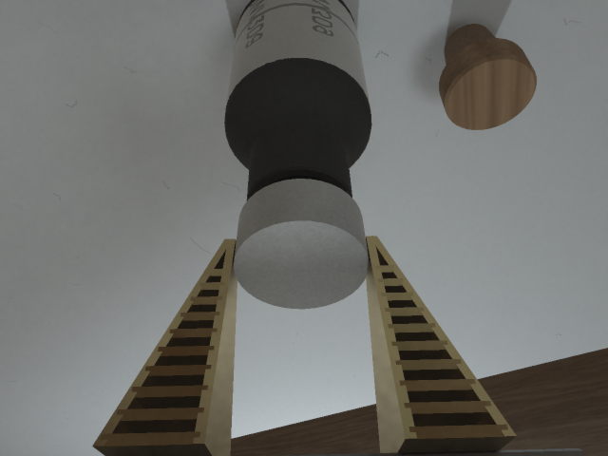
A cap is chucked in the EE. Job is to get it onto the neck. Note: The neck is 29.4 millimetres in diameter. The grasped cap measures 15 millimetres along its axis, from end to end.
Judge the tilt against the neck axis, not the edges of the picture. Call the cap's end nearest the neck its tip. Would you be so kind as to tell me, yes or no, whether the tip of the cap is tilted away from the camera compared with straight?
Yes
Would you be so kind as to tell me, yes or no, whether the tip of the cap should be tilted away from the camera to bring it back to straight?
No
